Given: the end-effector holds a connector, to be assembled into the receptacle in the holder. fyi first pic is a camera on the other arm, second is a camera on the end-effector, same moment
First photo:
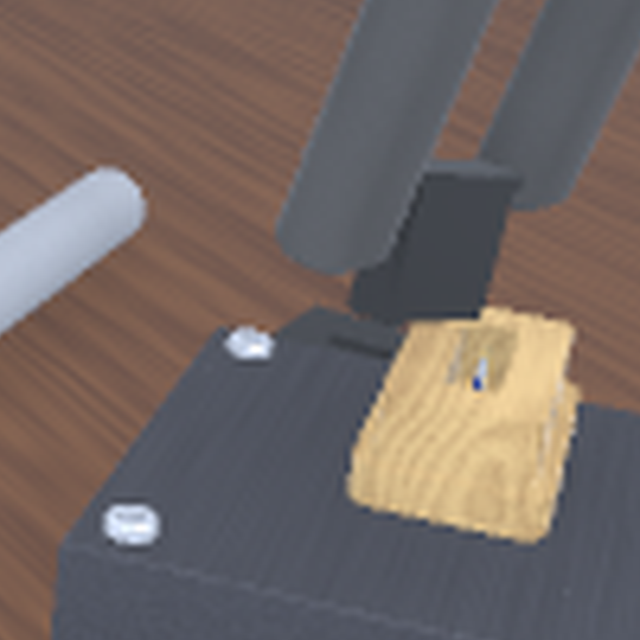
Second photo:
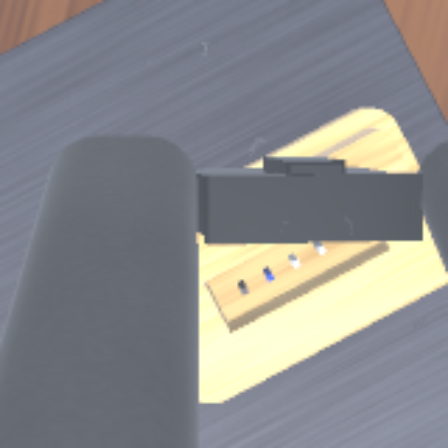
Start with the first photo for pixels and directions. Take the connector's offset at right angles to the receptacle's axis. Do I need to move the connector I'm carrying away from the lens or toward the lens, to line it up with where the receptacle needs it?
I need to move it toward the lens.

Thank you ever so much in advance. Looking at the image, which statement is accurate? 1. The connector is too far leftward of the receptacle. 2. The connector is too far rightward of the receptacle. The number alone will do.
1

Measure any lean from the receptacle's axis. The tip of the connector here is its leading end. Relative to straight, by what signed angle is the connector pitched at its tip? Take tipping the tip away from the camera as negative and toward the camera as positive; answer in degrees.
+9°

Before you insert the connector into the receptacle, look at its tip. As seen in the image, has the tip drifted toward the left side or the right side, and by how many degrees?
The left side, 5 degrees

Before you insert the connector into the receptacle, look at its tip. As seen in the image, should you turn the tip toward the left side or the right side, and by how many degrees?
The right side, 5 degrees
